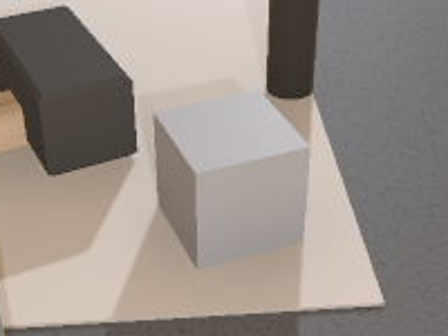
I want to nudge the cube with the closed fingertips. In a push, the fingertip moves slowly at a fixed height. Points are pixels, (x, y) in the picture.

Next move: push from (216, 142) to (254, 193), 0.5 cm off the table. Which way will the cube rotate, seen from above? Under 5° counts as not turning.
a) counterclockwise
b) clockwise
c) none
b
